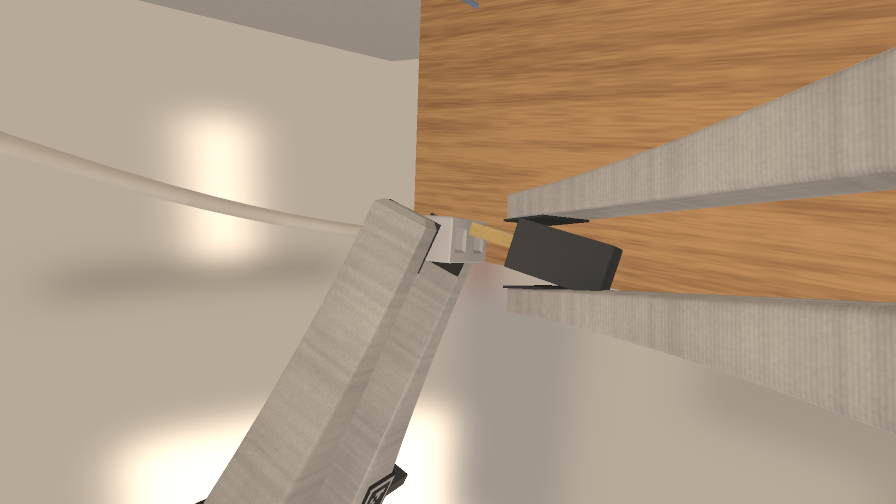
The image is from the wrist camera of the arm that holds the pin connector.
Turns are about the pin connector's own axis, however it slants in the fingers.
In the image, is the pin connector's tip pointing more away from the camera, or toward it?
away
